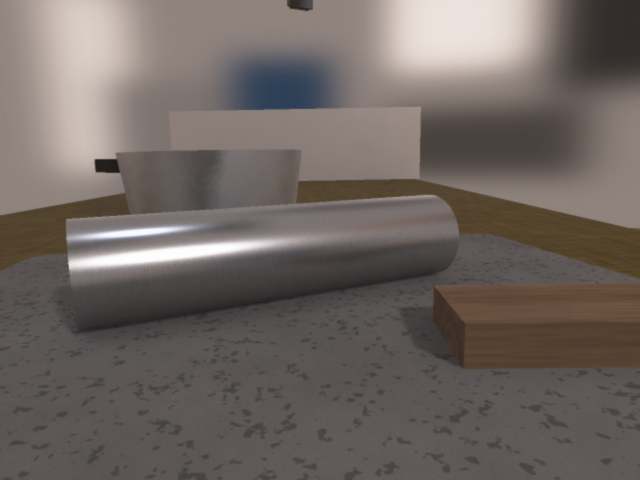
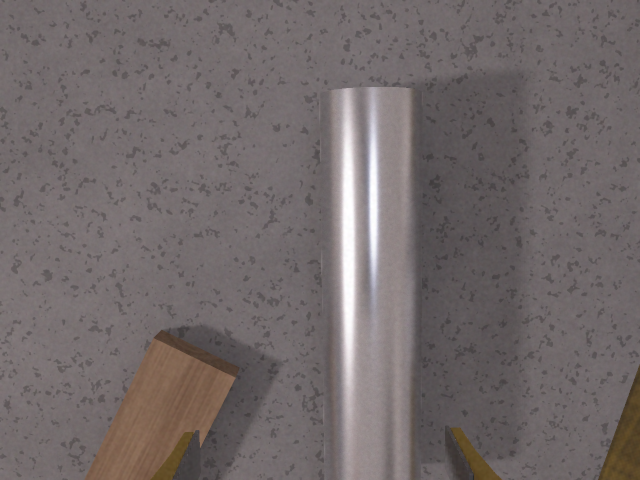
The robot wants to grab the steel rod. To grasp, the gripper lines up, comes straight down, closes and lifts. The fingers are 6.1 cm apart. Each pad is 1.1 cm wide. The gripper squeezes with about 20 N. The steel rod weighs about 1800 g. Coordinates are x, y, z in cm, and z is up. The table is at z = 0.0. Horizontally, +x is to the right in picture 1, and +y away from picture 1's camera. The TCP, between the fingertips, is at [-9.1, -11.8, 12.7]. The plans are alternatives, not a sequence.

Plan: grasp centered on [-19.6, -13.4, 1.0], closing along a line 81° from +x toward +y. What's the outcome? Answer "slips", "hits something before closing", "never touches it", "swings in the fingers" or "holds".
slips

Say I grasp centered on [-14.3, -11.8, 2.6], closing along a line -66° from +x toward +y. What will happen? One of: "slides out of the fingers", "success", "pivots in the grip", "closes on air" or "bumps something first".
slides out of the fingers
